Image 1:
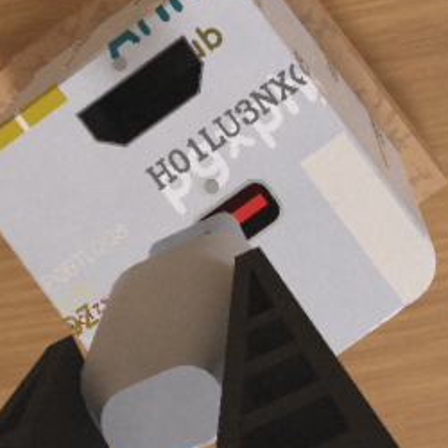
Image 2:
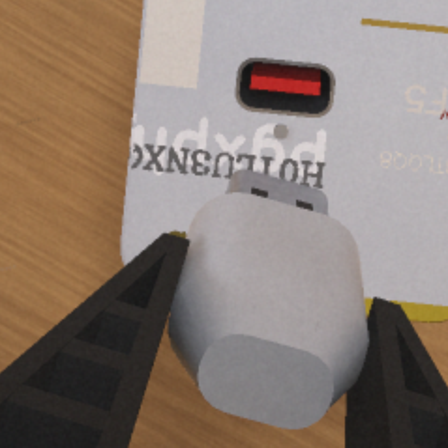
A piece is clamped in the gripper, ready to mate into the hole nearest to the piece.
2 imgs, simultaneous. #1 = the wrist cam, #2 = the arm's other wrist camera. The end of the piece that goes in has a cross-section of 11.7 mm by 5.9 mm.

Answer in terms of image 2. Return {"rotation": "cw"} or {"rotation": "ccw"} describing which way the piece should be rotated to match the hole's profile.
{"rotation": "ccw"}
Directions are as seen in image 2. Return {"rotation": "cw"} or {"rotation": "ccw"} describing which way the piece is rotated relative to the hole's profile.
{"rotation": "cw"}
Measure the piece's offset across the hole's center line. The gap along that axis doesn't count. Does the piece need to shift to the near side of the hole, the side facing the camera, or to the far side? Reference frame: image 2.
near
